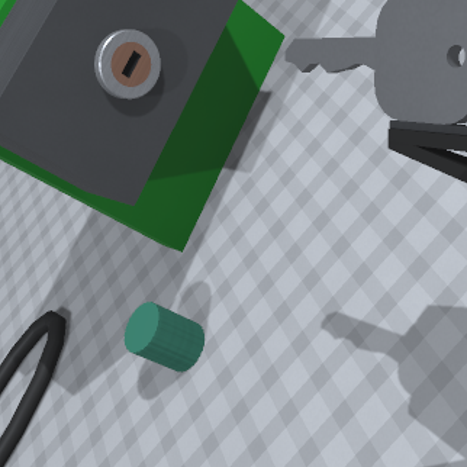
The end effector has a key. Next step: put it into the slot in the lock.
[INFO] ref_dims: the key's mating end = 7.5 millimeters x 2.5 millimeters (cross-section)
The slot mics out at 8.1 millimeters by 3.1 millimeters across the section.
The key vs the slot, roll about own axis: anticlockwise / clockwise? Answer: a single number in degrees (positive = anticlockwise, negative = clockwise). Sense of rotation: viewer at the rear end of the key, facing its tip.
+29
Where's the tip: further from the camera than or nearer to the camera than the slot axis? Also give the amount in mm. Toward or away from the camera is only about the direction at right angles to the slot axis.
3.3 mm nearer
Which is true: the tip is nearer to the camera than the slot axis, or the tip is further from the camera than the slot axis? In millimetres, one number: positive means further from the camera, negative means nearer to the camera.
-3.3
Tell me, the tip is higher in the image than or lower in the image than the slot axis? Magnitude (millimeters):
2.5 mm higher
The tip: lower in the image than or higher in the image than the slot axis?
Higher
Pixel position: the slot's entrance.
(131, 64)
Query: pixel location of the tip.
(289, 56)
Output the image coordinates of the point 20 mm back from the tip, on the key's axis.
(353, 56)
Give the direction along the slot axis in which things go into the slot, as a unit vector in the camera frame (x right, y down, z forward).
[-0.64, -0.03, 0.77]
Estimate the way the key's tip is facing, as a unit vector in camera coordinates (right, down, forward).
[-0.64, -0.03, 0.77]
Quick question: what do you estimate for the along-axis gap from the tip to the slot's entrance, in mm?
76.9
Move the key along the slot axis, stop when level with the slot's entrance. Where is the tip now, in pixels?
(121, 55)
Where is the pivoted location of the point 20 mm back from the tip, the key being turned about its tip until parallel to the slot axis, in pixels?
(353, 56)
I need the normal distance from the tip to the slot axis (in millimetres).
4.1
